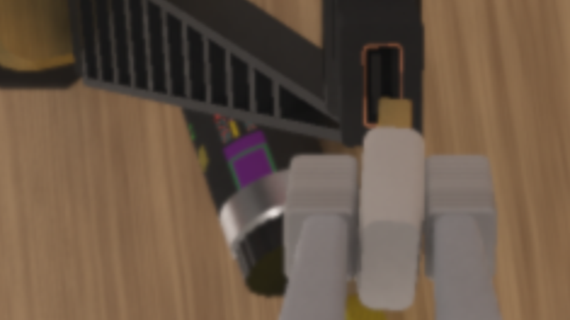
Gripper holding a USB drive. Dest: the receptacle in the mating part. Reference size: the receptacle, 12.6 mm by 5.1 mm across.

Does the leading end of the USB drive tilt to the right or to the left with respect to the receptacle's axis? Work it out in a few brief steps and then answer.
Leading end at (392, 136)
30 mm back along its center line: (389, 241)
If it were straight, that would be at (418, 238)
The difference has a component of 28.4 px to the left
At about 8.02 px/mm, that's 28.4 / 8.02 = 3.5 mm
Its tail end leans asin(3.5 / 30) = 7° that way, so its leading end points to the right
Answer: Right

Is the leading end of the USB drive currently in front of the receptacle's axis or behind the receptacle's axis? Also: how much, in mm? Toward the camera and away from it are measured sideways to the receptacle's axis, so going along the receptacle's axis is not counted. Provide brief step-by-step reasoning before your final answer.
Leading end at (392, 136), receptacle at (382, 85)
Gap along the axis ≈ 12.8 mm
Pushed straight in, it lands at (383, 100)
Its miss has a component of 14.6 px away from the viewer
Scale that way ≈ 6.12 px/mm
Offset = 14.6 / 6.12 = 2.4 mm
Answer: Behind, 2.4 mm
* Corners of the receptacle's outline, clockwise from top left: (365, 47), (399, 45), (399, 123), (365, 125)
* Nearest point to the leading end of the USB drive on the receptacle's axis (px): (391, 121)
